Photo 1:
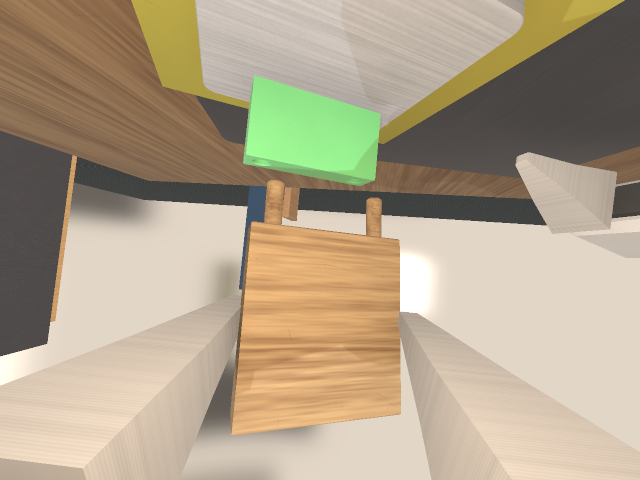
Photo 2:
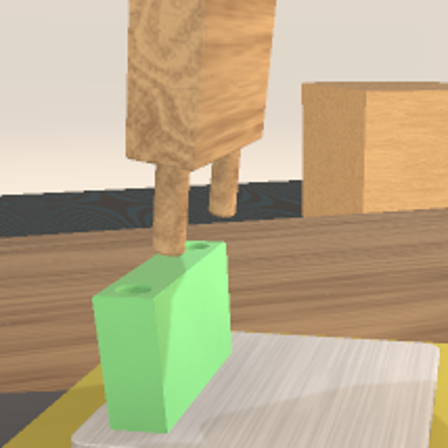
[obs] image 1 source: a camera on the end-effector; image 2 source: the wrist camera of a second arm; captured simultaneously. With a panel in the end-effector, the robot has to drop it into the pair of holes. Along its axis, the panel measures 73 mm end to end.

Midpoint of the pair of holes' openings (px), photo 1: (310,172)
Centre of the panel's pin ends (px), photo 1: (328,191)
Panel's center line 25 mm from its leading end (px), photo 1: (325,260)
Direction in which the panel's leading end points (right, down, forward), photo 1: [0.05, -0.98, 0.18]
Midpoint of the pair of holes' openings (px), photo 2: (166,265)
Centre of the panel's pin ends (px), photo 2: (197,231)
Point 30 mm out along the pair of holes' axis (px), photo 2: (152,107)
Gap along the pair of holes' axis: 8.1 mm
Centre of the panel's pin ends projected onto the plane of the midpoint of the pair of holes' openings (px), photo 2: (200,272)
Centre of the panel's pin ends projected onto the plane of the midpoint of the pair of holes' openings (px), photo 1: (330,169)
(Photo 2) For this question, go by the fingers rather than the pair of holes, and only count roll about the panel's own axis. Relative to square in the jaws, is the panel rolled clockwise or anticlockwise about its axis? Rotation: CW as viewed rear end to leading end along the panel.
Clockwise
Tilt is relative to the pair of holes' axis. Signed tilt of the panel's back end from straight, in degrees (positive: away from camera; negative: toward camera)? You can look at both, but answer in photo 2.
-2°
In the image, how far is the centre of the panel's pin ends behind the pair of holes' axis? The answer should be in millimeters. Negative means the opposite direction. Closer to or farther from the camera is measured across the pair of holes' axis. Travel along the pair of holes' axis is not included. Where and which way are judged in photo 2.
-7.1
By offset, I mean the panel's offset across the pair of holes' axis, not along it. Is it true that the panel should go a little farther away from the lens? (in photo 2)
Yes
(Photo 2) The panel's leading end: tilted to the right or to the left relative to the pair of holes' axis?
Left
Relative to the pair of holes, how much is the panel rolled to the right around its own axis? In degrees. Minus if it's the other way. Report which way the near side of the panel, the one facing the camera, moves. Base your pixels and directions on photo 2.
1
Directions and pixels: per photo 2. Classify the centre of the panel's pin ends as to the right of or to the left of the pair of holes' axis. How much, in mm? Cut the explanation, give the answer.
6.8 mm right
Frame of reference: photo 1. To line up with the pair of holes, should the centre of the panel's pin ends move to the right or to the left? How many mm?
7.1 mm left
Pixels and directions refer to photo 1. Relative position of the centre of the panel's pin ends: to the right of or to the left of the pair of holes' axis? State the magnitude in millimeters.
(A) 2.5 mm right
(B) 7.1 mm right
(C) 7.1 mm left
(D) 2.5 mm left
B
